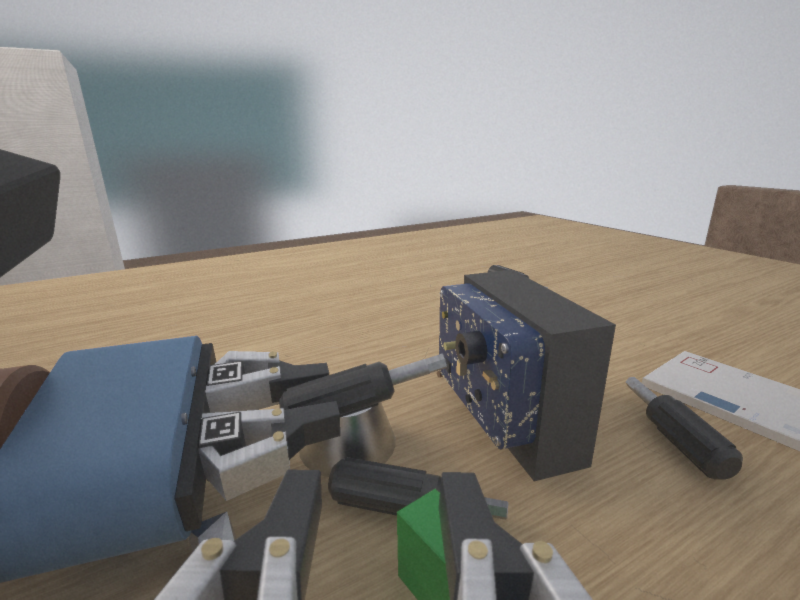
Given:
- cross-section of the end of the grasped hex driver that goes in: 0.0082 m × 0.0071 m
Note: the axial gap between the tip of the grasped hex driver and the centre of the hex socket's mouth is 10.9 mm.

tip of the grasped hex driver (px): (445, 360)
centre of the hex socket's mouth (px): (461, 349)
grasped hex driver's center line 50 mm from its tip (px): (354, 389)
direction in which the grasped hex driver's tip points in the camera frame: [0.95, -0.29, 0.09]
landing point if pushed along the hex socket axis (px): (464, 357)
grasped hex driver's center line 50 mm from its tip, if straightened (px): (351, 375)
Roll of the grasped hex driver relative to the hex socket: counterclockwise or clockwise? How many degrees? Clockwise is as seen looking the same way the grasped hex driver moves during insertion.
Can't tell exactly from this view: somewhere between 29° clockwise and 1° counterclockwise. A closer look or another angle would help.
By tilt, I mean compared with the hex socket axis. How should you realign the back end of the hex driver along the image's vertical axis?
Tilt it up
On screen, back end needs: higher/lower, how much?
Higher, 9°
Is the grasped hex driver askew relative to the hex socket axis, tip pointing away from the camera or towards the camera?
towards
